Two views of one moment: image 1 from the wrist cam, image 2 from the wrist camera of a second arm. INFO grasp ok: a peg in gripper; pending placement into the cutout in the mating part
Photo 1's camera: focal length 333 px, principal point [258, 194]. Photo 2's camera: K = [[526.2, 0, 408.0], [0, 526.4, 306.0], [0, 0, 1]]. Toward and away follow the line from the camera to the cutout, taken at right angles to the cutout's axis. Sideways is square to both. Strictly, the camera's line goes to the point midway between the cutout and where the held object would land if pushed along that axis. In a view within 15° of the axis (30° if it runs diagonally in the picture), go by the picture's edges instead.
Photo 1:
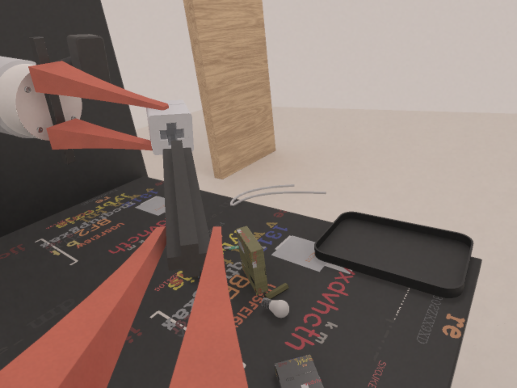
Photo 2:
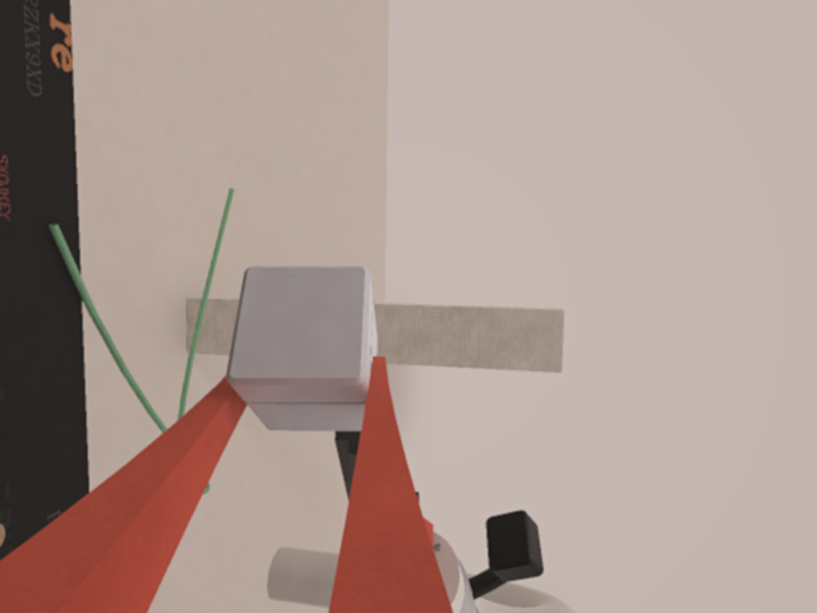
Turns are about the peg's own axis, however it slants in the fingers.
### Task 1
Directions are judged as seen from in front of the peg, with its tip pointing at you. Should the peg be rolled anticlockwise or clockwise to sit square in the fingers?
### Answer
Clockwise
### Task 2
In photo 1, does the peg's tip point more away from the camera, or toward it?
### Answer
Away
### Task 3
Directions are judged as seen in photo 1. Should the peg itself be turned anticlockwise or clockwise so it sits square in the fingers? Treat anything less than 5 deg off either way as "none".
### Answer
none
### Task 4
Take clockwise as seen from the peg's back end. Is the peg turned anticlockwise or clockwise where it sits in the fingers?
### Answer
Clockwise
